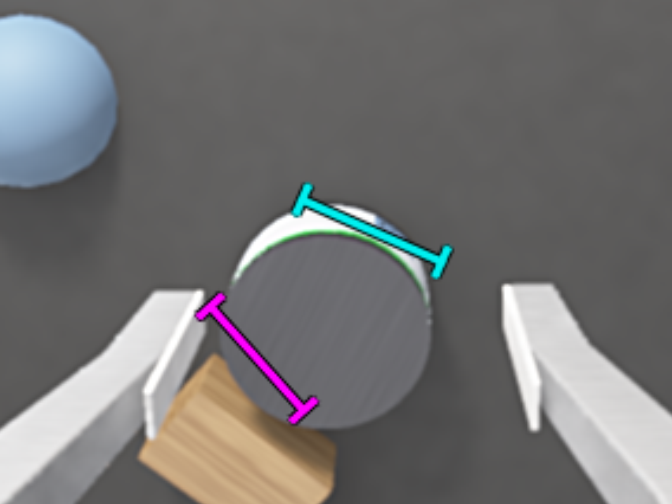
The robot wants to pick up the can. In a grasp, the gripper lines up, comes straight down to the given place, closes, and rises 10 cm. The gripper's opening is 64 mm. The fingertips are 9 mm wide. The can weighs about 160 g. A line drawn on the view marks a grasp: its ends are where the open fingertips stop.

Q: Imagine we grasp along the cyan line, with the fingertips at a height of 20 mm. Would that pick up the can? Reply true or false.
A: false
